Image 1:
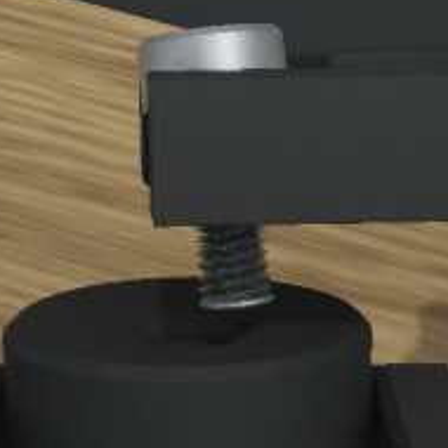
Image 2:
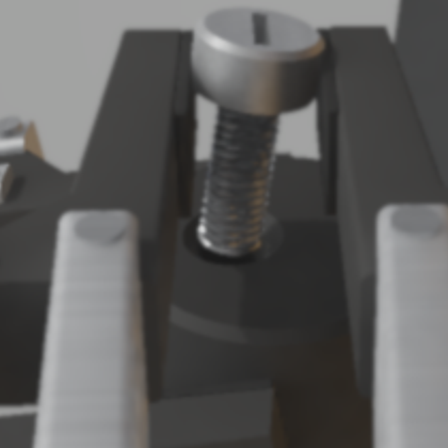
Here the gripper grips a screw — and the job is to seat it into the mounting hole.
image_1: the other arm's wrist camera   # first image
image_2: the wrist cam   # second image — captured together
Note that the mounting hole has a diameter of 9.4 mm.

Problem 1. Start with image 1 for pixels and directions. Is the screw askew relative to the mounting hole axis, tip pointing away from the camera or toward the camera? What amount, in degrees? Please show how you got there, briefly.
If it were straight, the screw would be seen about 76° from end-on
It's seen about 84° from end-on
Its back end leans 84 - 76 = 8° away from the camera, so its tip points toward the camera
Answer: 8 degrees toward
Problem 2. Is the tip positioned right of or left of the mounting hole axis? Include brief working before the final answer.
Tip at [237, 303], mounting hole at [191, 329]
Gap along the axis ≈ 2.7 mm
Pushed straight in, it lands at [237, 328]
Its miss has a component of 46.2 px right
Scale that way ≈ 9.47 px/mm
Offset = 46.2 / 9.47 = 4.9 mm
Answer: Right
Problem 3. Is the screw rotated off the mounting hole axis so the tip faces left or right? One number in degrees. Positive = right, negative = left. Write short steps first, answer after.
Tip at [237, 303]
20 mm back along its center line: [216, 113]
If it were straight, that would be at [236, 113]
The difference has a component of 19.2 px left
At about 9.75 px/mm, that's 19.2 / 9.75 = 2.0 mm
Its back end leans asin(2.0 / 20) = 6° that way, so its tip points right
Answer: 6
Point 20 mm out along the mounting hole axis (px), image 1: [188, 140]
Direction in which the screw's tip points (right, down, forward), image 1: [0.11, 0.99, 0.11]
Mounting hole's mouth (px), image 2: [232, 234]
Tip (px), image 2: [230, 239]
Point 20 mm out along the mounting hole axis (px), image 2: [229, 98]
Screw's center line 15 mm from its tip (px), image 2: [246, 130]
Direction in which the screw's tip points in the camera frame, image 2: [-0.15, 0.93, 0.33]
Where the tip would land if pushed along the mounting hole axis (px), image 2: [230, 257]
